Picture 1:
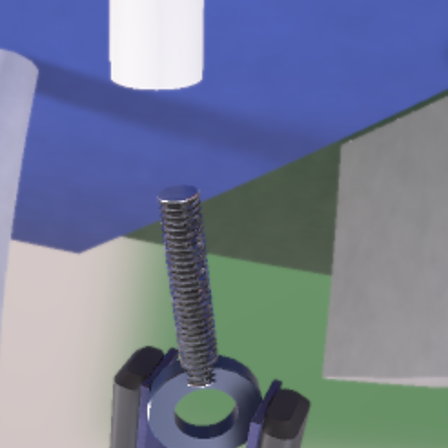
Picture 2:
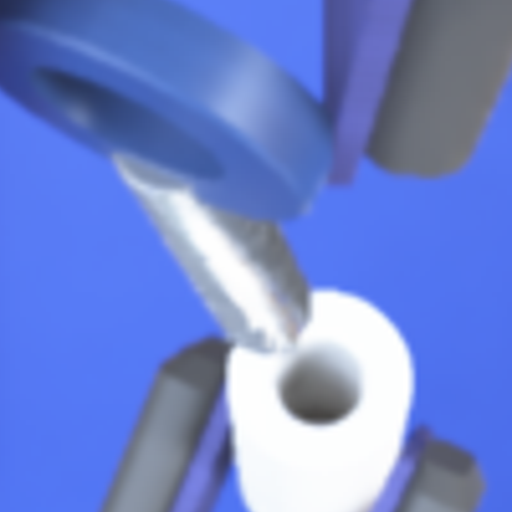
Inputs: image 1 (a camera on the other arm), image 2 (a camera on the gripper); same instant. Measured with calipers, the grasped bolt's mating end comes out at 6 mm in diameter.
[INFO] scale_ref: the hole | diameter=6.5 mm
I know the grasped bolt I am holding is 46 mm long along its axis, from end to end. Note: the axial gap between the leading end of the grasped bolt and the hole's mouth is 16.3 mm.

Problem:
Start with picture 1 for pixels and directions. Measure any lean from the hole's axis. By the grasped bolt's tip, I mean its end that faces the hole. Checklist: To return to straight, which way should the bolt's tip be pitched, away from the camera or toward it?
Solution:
The tip should be pitched 3° toward the camera.
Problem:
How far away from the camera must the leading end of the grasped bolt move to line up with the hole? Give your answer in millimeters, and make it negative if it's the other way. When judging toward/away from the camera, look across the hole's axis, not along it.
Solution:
1
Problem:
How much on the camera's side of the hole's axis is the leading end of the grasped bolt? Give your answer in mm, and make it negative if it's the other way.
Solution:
1
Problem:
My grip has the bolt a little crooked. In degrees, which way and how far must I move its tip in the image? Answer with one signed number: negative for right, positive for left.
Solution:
-7°
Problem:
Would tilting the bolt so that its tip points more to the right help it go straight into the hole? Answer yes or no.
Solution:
yes
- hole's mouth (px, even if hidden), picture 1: (156, 76)
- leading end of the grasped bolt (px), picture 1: (178, 192)
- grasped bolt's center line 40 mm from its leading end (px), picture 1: (207, 423)
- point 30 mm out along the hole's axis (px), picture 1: (156, 273)
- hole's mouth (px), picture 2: (319, 379)
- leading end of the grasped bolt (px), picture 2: (268, 312)
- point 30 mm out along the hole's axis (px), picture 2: (325, 244)
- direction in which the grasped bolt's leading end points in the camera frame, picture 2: [0.18, 0.21, 0.96]
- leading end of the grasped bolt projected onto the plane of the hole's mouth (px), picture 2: (271, 378)
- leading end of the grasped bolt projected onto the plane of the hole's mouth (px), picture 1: (179, 79)
